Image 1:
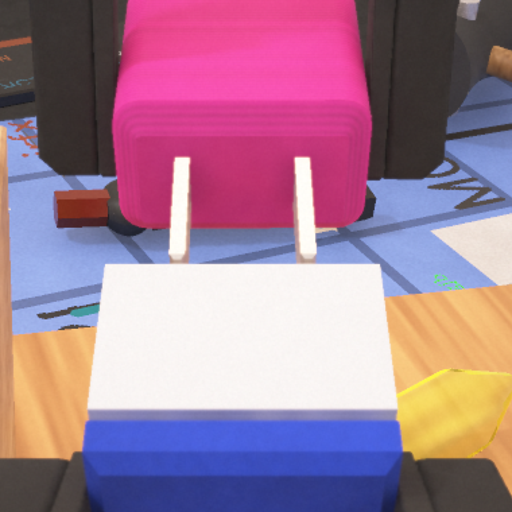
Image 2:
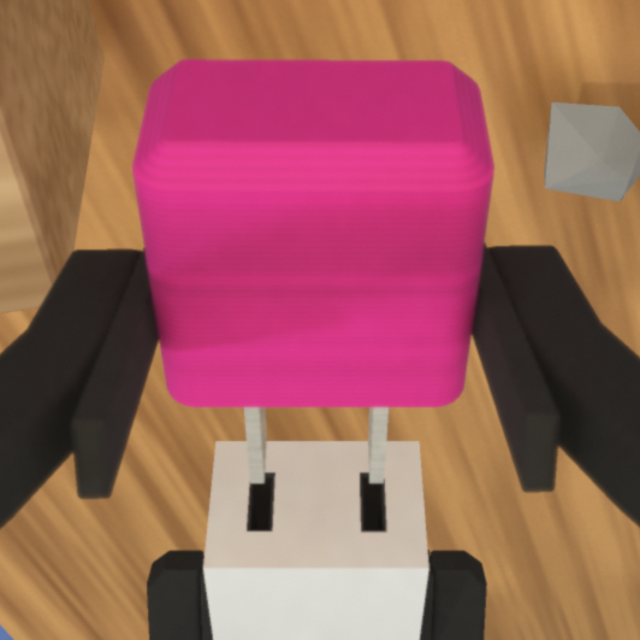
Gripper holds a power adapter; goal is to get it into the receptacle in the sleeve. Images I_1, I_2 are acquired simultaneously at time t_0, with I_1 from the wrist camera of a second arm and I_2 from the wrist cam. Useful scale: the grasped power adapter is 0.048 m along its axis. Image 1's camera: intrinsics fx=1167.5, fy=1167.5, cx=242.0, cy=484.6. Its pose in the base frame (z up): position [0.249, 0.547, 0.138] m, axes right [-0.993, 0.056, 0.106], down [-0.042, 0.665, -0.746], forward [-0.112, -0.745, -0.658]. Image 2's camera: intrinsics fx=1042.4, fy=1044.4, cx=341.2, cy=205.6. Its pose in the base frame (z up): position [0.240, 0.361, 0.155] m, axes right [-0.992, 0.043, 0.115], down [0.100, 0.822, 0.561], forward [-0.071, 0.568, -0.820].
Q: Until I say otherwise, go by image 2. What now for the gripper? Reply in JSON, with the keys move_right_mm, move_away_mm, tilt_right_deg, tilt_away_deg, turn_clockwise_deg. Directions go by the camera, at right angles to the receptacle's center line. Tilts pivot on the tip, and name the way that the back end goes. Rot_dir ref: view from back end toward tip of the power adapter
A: {"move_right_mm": 0.0, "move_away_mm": -0.1, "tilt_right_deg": 0, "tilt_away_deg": 0, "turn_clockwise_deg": 0}

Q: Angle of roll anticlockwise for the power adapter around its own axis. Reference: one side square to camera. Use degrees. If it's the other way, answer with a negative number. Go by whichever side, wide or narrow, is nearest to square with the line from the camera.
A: -1

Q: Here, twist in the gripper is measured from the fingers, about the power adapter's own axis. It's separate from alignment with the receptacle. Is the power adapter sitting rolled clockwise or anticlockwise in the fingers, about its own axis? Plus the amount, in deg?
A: clockwise, 1 degree
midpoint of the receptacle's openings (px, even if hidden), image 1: (242, 334)
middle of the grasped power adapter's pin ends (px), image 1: (242, 281)
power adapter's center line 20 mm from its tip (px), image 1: (242, 165)
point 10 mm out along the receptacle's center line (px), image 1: (242, 267)
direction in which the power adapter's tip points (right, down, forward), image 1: [0.00, 0.75, -0.66]
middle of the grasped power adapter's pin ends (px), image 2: (317, 460)
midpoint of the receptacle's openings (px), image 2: (317, 501)
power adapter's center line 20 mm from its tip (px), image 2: (316, 338)
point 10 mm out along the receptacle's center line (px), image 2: (316, 448)
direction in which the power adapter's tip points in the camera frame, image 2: [-0.01, 0.75, 0.66]
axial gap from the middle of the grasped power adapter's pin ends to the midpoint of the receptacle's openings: 7.8 mm
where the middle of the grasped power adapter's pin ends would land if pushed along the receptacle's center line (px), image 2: (317, 500)
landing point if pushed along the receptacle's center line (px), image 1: (242, 334)

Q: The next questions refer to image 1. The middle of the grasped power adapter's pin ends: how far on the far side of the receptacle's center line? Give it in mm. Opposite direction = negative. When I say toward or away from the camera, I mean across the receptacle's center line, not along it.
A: 0.1
